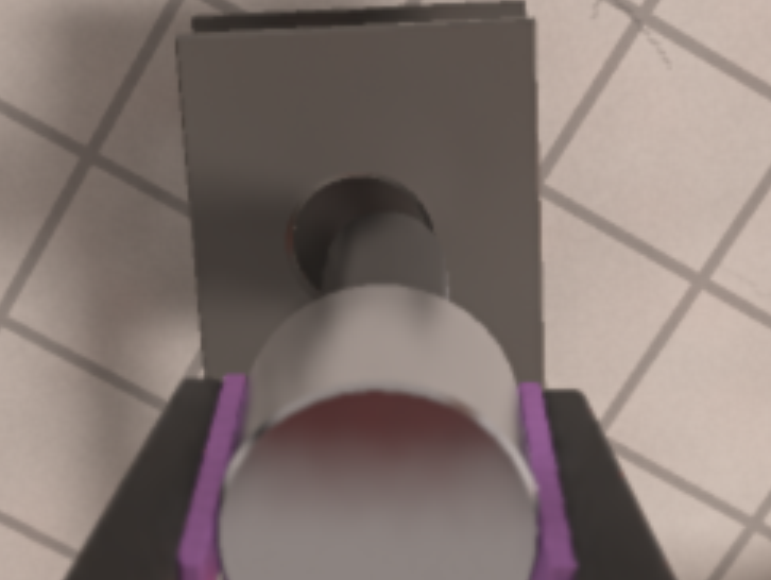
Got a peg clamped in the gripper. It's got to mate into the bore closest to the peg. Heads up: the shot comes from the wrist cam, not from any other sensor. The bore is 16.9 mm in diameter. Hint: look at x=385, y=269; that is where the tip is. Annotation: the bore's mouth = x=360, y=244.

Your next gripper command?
Move the peg 3.3 mm left and 1.6 mm towards the camera. Then push it straight in.
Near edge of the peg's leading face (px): x=389, y=211
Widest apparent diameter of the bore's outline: 136 px
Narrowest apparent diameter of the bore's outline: 129 px
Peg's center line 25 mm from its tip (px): x=383, y=345
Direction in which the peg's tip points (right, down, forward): [-0.01, -0.24, 0.97]
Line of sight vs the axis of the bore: 18 degrees
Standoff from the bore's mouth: 4.4 mm
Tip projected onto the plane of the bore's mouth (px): x=386, y=258
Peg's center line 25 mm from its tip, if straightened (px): x=383, y=346
